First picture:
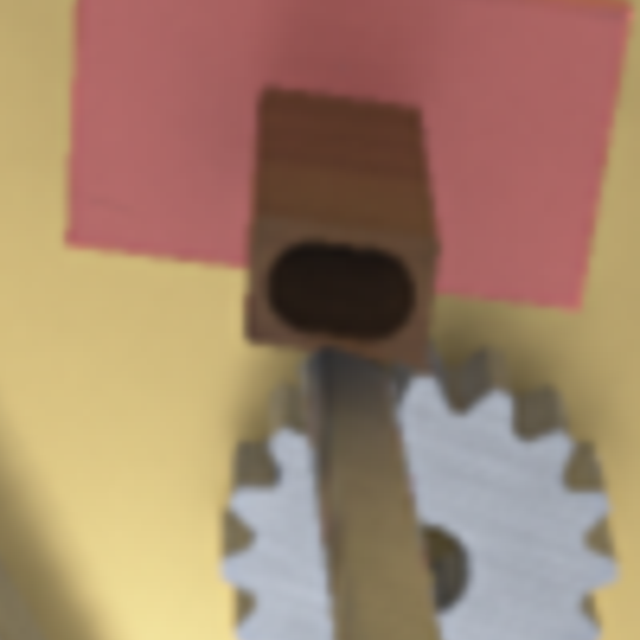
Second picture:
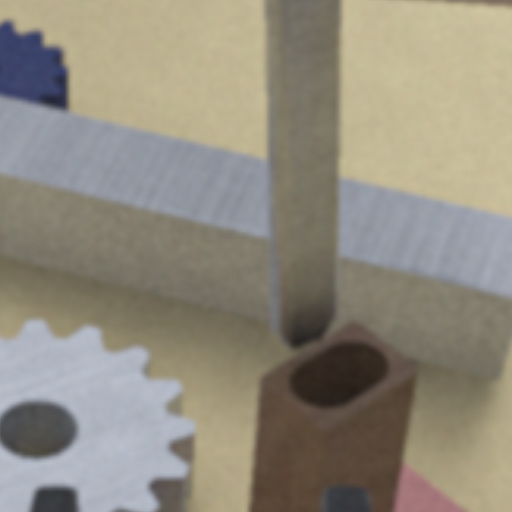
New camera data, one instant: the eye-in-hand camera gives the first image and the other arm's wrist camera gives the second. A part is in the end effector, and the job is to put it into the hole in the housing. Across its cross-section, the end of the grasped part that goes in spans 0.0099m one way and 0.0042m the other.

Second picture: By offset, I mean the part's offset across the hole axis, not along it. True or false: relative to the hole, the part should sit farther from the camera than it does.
False
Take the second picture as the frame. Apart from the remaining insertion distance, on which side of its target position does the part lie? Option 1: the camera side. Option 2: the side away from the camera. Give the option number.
2
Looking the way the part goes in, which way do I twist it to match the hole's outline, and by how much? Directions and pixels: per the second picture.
Counterclockwise, 13°
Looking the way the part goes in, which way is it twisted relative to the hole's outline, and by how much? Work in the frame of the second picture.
Clockwise, 13°
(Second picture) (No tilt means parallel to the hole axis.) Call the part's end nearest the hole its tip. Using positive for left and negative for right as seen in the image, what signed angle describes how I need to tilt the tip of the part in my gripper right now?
5°
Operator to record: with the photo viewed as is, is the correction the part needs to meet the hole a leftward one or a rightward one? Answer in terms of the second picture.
Rightward
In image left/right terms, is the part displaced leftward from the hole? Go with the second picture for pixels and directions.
Yes
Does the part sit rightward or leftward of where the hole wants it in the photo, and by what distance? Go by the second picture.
Leftward, 5.3 mm
